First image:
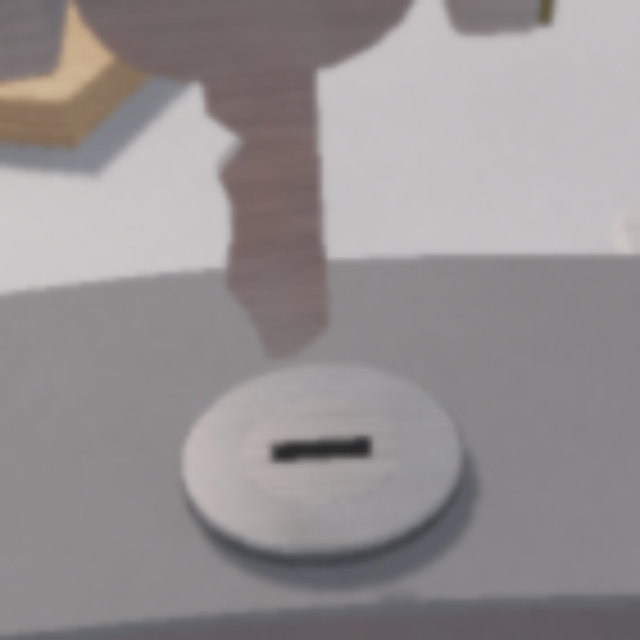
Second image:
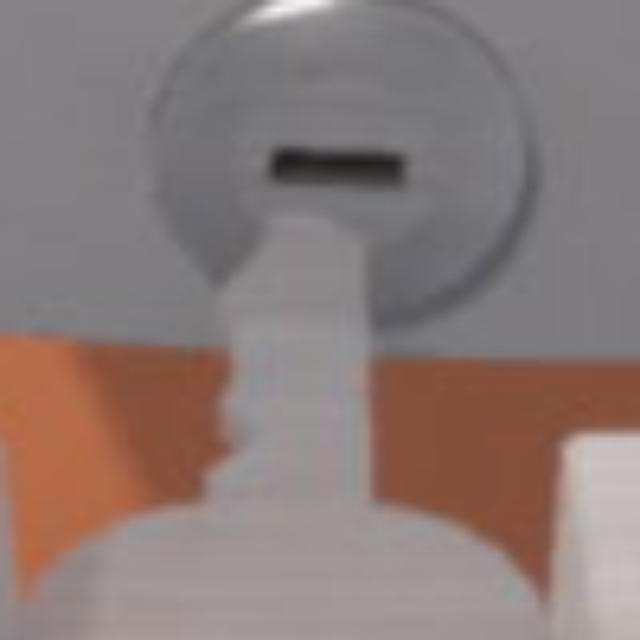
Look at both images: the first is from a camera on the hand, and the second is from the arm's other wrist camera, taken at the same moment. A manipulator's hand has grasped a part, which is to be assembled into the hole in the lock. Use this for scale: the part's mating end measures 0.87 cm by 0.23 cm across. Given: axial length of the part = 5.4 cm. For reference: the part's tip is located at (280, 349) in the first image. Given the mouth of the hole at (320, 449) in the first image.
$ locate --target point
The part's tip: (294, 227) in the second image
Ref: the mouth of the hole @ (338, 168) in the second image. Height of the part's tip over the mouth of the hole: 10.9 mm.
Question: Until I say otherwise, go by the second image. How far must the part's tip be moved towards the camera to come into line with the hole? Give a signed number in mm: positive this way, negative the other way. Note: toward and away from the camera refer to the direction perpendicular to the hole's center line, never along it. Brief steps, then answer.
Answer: The second image: tip at (294, 227), hole at (338, 168)
The first image: tip at (280, 349), hole at (320, 449)
Let g be the gap along the axis, d the offset away from the second image's camera, and s the offset to the right in the second image
s ≈ -2.8 mm
In the second image it looks 3.8 mm out along the axis: 0.52 g + 0.85 d + 0.02 s = 3.8
In the first image it looks 9.4 mm out along the axis: 0.73 g - 0.68 d + 0.01 s = 9.4
Solving: g = 10.9 mm, d = -2.1 mm
So: -2.1

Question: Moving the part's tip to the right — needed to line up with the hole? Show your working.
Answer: Tip at (294, 227), hole at (338, 168)
Gap along the axis ≈ 10.9 mm
Pushed straight in, it lands at (296, 140)
Its miss has a component of 41.6 px to the left
Scale that way ≈ 14.62 px/mm
Offset = 41.6 / 14.62 = 2.8 mm
So: Yes

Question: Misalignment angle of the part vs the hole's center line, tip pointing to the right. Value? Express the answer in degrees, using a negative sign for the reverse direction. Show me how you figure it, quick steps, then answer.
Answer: Tip at (294, 227)
30 mm back along its center line: (286, 541)
If it were straight, that would be at (286, 541)
The difference has a component of 0.0 px to the right
At about 19.86 px/mm, that's 0.0 / 19.86 = 0.0 mm
Its back end leans asin(0.0 / 30) = 0° that way
So: 0
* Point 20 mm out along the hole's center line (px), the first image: (309, 280)
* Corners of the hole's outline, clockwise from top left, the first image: (270, 442), (370, 436), (372, 457), (270, 464)
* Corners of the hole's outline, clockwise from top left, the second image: (271, 146), (407, 152), (404, 188), (269, 183)
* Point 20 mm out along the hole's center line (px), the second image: (340, 338)
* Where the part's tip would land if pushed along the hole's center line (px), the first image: (288, 437)
